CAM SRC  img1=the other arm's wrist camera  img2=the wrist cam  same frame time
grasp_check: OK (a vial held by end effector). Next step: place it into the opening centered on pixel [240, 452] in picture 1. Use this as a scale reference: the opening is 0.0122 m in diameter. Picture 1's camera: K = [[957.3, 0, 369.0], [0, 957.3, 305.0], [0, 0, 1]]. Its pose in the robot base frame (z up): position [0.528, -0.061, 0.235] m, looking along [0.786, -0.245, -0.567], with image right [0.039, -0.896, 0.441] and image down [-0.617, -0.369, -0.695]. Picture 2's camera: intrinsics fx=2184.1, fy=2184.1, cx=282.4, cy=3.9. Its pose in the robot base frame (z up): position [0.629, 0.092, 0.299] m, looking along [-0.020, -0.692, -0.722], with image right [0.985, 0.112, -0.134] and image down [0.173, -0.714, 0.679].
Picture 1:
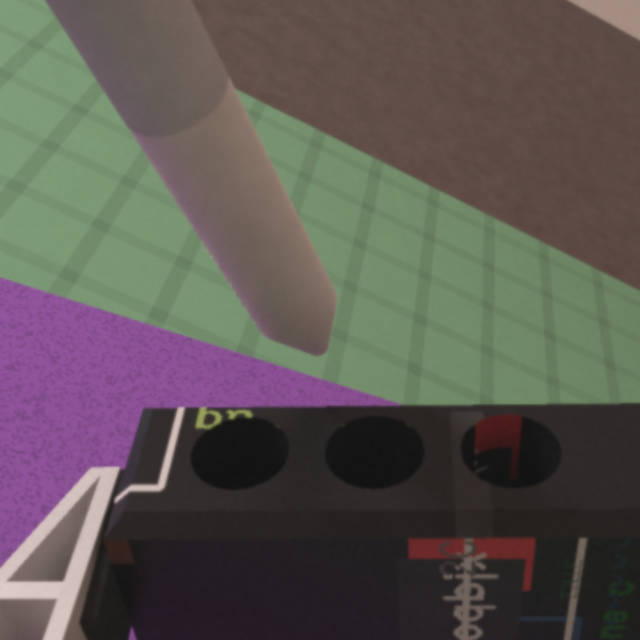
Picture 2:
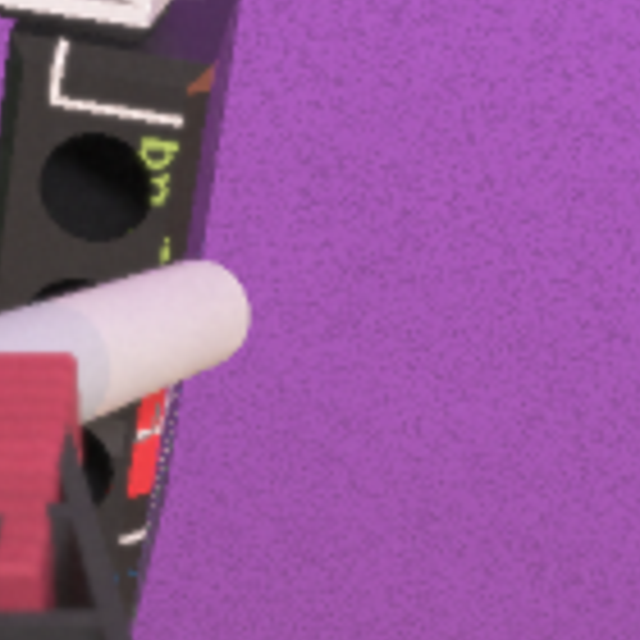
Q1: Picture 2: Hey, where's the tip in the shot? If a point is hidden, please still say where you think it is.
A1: (230, 301)

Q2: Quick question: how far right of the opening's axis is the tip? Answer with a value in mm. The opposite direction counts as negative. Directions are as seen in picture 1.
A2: 12

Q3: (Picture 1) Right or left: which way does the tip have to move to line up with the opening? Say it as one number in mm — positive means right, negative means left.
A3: -12

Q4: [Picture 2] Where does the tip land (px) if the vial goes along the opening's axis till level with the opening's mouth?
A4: (232, 290)

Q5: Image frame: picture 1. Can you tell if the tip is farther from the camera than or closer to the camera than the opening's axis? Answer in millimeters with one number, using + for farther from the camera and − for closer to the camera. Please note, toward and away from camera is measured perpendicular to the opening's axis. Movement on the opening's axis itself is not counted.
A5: 14

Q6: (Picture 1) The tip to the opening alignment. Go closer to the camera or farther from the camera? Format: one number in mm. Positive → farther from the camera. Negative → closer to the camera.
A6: -14

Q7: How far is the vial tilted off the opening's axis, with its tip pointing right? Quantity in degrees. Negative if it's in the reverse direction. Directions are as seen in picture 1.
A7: 15.3

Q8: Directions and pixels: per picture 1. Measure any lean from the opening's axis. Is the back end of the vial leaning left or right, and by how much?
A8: Left, 15.3°

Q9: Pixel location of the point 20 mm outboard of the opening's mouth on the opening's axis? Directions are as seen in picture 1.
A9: (218, 326)

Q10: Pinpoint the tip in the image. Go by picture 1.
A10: (319, 347)

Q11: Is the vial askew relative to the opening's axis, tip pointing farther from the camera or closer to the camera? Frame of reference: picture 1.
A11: Farther

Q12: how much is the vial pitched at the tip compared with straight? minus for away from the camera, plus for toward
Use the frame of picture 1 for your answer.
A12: -14.2°

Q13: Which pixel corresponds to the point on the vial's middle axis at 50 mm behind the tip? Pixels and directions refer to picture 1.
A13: (156, 63)

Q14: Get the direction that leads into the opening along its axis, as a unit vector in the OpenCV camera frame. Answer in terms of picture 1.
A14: [0.04, 0.79, 0.62]

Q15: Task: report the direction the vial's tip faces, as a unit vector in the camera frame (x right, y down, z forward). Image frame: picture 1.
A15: [0.26, 0.56, 0.79]

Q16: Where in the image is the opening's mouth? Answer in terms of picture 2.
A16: (96, 187)

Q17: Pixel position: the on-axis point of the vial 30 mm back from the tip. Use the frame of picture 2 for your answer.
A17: (121, 341)

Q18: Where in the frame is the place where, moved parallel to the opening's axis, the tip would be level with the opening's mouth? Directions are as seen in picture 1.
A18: (320, 365)

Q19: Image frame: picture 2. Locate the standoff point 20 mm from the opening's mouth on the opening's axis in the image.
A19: (65, 258)

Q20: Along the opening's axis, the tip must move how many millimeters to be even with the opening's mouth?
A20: 3 mm
